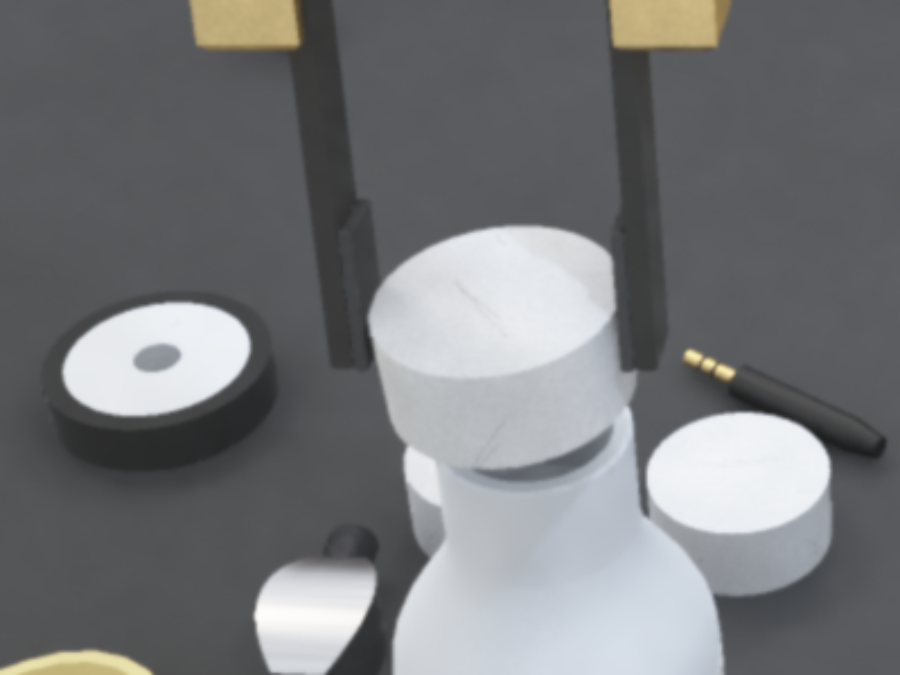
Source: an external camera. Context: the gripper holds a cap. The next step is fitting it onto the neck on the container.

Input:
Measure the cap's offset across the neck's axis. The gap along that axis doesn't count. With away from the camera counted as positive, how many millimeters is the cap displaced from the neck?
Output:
-6.6 mm
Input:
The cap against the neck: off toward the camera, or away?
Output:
toward the camera
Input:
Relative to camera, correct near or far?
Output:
Far
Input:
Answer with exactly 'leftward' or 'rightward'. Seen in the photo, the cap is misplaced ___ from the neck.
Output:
leftward
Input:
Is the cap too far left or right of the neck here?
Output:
left
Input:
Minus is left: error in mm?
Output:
-2.0 mm
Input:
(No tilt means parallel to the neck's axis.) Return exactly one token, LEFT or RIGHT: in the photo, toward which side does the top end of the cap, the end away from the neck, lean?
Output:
LEFT
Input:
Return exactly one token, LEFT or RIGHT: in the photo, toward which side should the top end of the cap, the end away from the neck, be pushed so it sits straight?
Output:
RIGHT
